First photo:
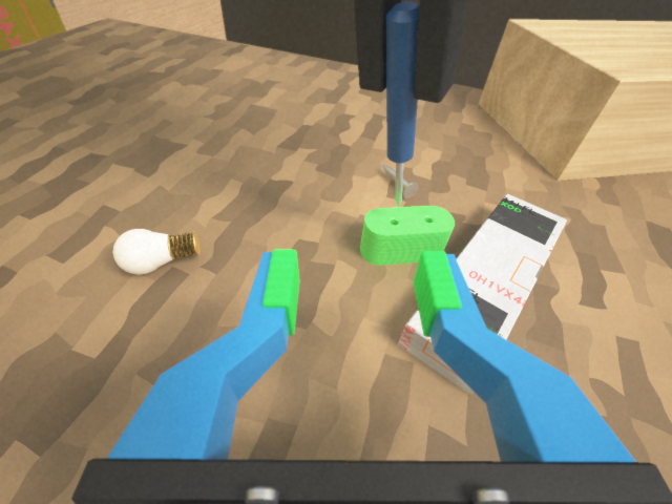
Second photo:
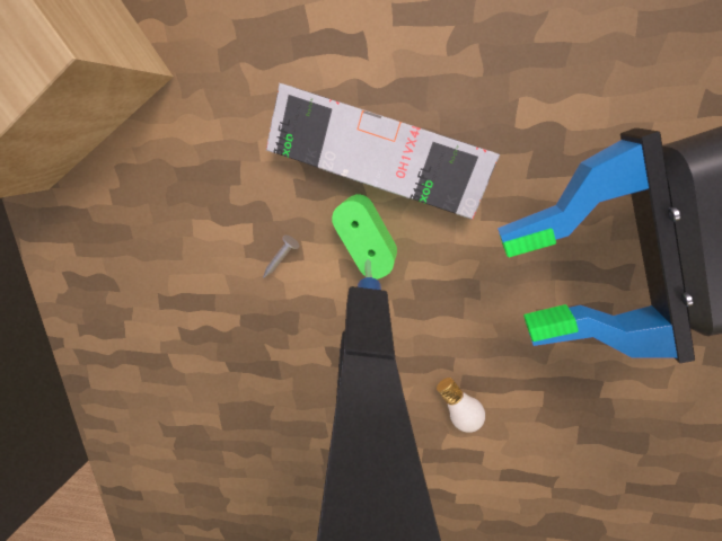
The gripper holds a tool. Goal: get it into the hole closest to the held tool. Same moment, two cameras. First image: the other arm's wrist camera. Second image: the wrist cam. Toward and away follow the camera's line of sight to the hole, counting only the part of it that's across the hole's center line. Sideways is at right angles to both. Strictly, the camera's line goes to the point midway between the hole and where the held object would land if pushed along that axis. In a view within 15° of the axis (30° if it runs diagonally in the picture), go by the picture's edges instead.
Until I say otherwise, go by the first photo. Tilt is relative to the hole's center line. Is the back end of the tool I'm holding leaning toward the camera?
Yes.
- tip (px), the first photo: x=398, y=206
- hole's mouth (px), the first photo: x=394, y=221
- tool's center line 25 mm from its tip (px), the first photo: x=399, y=164
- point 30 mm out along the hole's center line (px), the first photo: x=407, y=168
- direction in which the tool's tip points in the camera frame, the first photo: [0.12, 0.59, 0.80]
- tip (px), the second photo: x=367, y=258
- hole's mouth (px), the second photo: x=371, y=253
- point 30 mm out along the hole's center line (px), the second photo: x=361, y=272
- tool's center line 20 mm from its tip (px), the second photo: x=368, y=277
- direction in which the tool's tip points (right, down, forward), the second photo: [0.00, -0.45, 0.89]
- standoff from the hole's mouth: 0.9 cm
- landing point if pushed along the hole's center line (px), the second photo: x=370, y=253
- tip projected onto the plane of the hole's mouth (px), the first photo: x=394, y=220
